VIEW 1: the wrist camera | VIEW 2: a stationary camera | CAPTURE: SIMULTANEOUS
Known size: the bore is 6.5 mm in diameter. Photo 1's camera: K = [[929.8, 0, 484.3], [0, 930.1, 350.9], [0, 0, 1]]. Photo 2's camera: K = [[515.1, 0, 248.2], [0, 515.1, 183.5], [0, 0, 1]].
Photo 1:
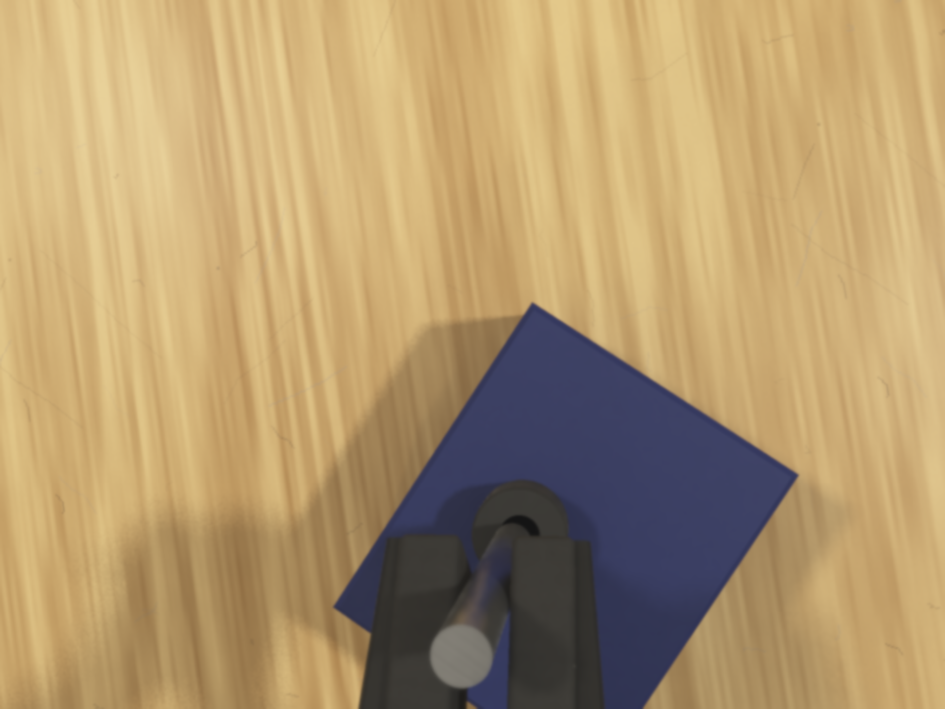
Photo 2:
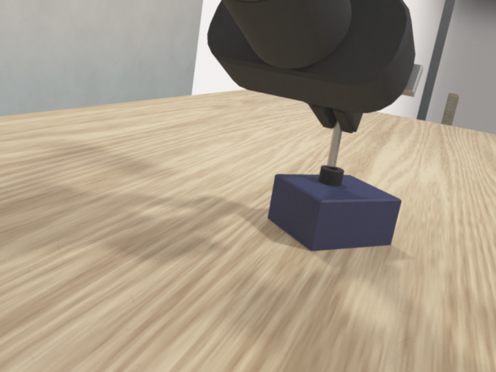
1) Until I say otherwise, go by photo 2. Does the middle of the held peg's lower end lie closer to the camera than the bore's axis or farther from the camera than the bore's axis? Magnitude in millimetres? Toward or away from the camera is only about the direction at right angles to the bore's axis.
Closer, 0.4 mm
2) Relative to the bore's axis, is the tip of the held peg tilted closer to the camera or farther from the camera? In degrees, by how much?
Closer, 0.2°
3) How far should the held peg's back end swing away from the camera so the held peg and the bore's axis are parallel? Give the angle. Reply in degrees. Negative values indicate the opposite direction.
-0.2
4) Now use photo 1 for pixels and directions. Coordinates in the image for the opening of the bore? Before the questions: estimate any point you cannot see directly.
(519, 535)
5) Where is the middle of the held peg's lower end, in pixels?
(512, 542)
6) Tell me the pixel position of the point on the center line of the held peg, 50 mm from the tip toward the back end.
(471, 632)
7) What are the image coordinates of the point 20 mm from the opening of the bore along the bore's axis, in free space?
(510, 561)
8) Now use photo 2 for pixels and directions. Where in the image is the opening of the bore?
(332, 168)
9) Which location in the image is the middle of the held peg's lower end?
(331, 165)
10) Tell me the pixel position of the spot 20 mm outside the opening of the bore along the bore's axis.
(338, 137)
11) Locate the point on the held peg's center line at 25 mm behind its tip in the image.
(338, 127)
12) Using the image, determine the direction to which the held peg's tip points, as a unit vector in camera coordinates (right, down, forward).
[-0.14, 0.95, 0.27]
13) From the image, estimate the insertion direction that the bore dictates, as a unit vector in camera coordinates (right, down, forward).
[-0.15, 0.95, 0.27]
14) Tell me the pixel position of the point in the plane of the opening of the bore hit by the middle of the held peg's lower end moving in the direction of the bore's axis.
(330, 168)
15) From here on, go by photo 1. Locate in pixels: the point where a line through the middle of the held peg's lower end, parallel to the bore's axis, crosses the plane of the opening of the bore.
(513, 540)
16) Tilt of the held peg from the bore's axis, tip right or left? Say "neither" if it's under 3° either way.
neither
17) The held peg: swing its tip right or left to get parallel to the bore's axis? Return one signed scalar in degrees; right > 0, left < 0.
-1.0
